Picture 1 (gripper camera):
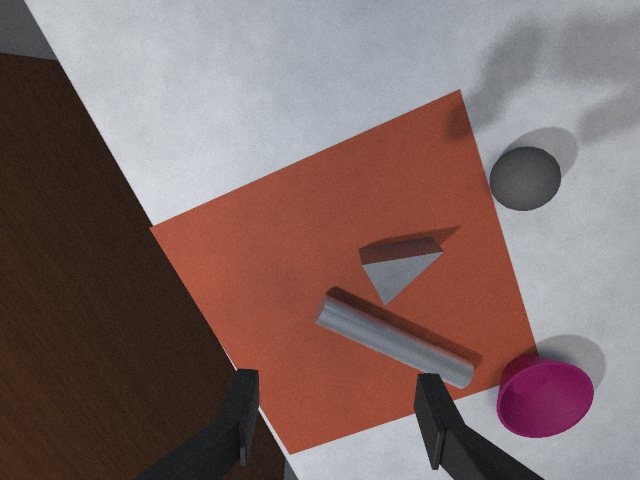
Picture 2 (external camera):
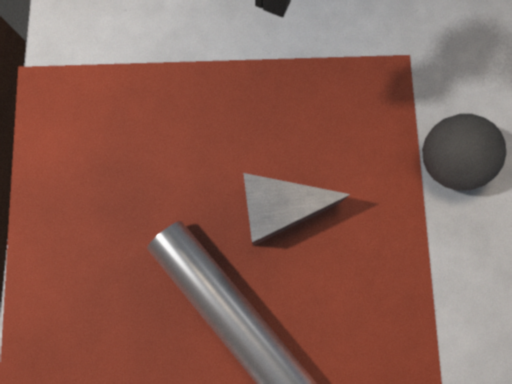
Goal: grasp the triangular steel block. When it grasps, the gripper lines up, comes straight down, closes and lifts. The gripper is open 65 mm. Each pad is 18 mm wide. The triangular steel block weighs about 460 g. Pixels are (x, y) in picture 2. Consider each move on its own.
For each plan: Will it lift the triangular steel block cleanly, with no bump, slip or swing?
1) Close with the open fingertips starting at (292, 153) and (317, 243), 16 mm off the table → Yes.
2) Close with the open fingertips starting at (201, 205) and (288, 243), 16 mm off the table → No.
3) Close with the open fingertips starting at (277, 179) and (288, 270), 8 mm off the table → Yes.
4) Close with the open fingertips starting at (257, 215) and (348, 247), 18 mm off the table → No.
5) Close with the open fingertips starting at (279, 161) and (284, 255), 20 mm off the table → Yes.
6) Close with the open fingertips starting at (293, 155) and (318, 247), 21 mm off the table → Yes.
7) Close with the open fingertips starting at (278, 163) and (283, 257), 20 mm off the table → Yes.
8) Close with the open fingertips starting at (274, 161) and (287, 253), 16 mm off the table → Yes.
